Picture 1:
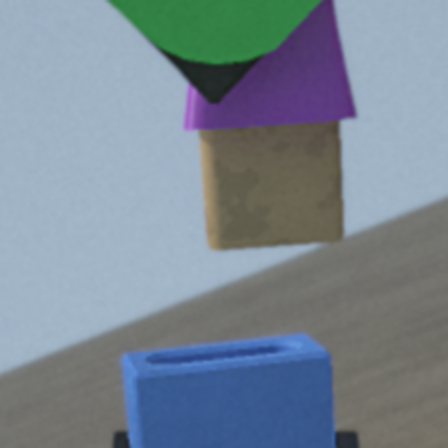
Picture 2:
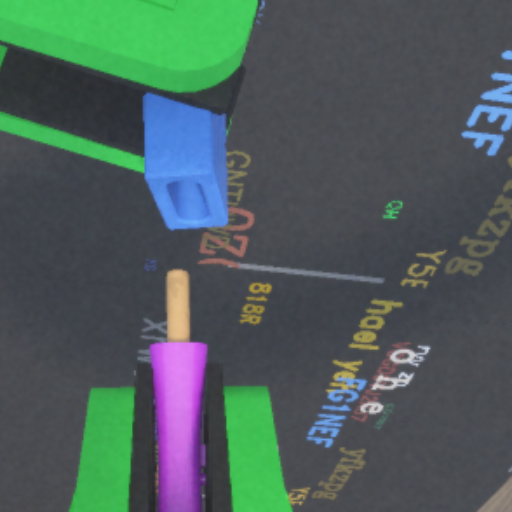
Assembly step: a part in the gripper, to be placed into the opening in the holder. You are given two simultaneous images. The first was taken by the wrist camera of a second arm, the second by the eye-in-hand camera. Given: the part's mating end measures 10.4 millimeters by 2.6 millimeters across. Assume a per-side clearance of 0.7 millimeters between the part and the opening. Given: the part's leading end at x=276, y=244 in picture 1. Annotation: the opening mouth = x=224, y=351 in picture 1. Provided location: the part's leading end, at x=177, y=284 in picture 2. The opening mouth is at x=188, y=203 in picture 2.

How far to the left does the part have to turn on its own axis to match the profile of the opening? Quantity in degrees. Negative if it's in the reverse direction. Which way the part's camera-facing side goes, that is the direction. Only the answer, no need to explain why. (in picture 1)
-9.0
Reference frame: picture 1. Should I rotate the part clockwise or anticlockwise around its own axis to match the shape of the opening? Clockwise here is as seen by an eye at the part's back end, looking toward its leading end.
Anticlockwise
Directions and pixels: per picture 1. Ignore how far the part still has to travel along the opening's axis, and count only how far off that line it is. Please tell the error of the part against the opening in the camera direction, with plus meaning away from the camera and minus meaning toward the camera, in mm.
-1 mm
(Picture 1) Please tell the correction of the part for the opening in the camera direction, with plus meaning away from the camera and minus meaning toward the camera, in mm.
+1 mm
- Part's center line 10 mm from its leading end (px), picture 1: x=268, y=106
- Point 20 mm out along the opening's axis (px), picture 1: x=205, y=84
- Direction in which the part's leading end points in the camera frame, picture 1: [0.07, 0.95, 0.31]
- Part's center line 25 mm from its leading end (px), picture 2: x=179, y=496
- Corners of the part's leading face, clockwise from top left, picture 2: x=166, y=270, x=188, y=270, x=187, y=297, x=168, y=297
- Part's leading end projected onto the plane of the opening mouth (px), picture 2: x=177, y=218
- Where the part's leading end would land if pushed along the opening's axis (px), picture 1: x=282, y=351
